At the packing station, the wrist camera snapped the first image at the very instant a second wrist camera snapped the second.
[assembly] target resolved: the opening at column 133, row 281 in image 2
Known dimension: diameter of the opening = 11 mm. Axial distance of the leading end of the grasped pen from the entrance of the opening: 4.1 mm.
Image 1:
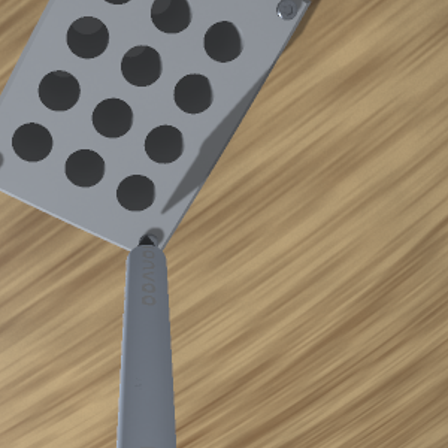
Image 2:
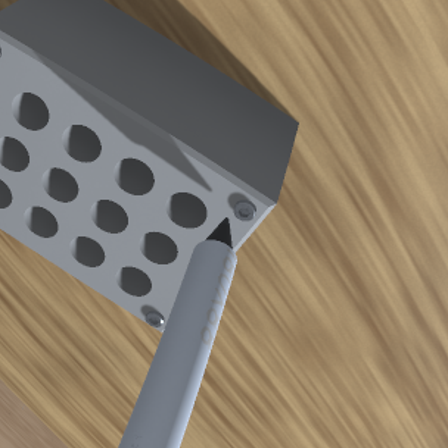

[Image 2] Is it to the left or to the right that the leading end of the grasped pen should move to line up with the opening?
left
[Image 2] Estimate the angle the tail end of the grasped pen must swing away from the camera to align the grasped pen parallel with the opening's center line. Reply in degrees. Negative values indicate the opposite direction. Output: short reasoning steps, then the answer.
Leading end at (226, 219)
50 mm back along its center line: (171, 385)
If it were straight, that would be at (163, 368)
The difference has a component of 13.1 px further from the camera
At about 3.35 px/mm, that's 13.1 / 3.35 = 3.9 mm
Its tail end leans asin(3.9 / 50) = 4° that way, so its leading end points nearer to the camera
Final answer: -4
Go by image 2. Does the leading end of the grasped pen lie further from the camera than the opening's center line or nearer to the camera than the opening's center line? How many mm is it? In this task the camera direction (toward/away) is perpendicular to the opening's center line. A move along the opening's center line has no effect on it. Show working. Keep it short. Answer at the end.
Image 2: leading end at (226, 219), opening at (133, 281)
Image 1: leading end at (146, 236), opening at (32, 142)
Let g be the gap along the axis, d the offset away from image 2's camera, and s the offset to the right in image 2
s ≈ 14.8 mm
In image 2 it looks -24.0 mm out along the axis: 0.71 g + 0.7 d - 0.04 s = -24.0
In image 1 it looks 36.0 mm across the axis (right is positive): -1.0 d - 0.08 s = 36.0
Solving: g = 3.7 mm, d = -37.2 mm
Final answer: 37.2 mm nearer
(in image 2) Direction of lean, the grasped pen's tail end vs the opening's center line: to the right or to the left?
right
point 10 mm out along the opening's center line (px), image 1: (29, 154)
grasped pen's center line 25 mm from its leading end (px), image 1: (146, 285)
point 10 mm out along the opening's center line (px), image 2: (121, 304)
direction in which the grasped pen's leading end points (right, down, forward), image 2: [0.36, -0.61, 0.70]
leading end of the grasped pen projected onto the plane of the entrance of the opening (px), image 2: (230, 209)
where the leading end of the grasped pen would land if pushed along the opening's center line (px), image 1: (145, 230)
